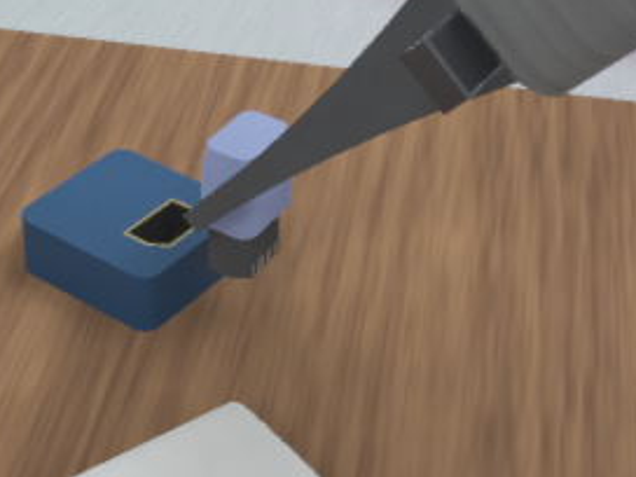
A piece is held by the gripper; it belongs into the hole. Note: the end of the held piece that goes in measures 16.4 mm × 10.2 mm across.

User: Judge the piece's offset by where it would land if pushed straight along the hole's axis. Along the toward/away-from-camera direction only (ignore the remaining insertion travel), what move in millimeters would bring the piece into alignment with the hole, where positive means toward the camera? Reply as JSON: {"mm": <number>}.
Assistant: {"mm": -14}

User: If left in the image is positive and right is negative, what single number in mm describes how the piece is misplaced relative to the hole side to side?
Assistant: -19 mm

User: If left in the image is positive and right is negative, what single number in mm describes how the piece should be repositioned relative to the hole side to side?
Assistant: +19 mm
